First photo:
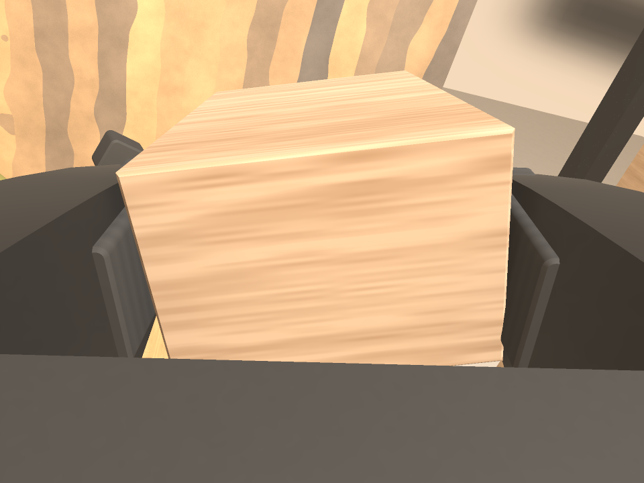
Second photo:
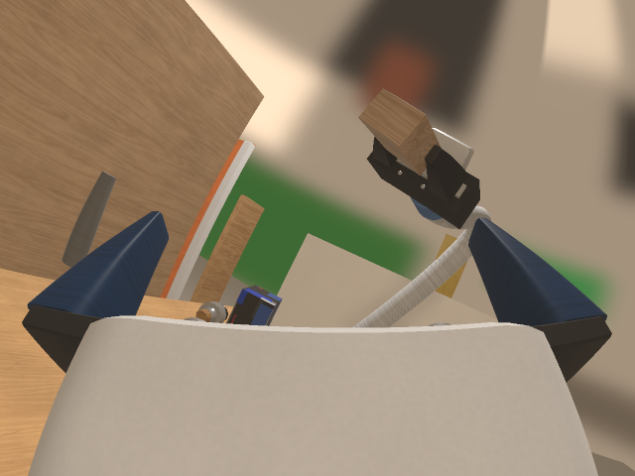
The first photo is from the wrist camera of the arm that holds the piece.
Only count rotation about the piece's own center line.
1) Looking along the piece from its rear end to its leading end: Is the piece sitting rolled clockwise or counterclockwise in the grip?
Counterclockwise
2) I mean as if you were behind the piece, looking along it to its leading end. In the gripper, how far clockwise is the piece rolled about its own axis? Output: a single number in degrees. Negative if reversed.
-7
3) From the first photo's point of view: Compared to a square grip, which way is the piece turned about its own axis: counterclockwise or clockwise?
Counterclockwise
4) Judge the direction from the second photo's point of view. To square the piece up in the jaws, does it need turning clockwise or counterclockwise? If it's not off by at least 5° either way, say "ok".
Counterclockwise
